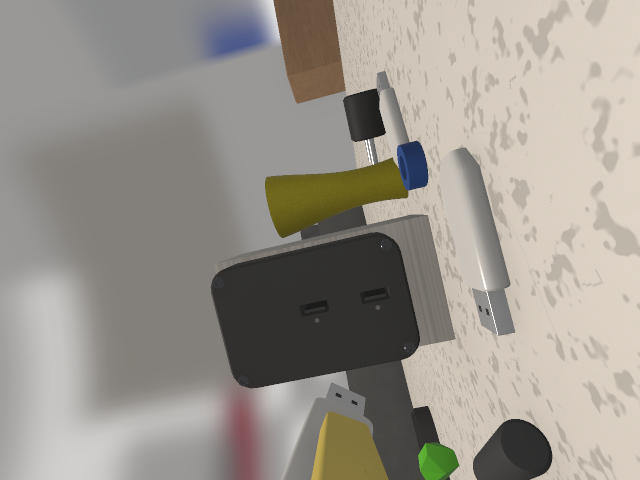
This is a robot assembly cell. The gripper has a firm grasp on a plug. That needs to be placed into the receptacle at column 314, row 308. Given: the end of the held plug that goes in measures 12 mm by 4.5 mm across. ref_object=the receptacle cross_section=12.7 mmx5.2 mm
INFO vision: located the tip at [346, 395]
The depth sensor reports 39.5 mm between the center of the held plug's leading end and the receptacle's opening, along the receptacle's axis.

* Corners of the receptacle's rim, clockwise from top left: [299, 305], [326, 299], [329, 311], [301, 317]
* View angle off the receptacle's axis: 17°
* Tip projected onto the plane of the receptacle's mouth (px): [347, 347]
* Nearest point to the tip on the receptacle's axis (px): [301, 342]
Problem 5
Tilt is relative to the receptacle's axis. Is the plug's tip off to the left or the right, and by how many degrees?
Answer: The right, 6°
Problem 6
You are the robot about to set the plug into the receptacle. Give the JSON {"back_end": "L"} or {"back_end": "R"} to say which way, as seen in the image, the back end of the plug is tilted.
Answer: {"back_end": "L"}
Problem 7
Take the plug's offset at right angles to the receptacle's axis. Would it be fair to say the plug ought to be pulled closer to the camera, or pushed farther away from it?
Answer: pulled
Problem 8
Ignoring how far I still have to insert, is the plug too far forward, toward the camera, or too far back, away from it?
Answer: It's too far back.
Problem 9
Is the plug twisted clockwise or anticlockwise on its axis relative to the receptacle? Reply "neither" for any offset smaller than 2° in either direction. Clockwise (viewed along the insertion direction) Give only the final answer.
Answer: Clockwise
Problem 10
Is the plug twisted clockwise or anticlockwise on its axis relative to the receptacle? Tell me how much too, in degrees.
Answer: 34° clockwise
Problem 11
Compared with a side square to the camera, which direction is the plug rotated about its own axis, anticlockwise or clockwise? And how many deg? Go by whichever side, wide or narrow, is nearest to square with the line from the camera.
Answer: 8° clockwise
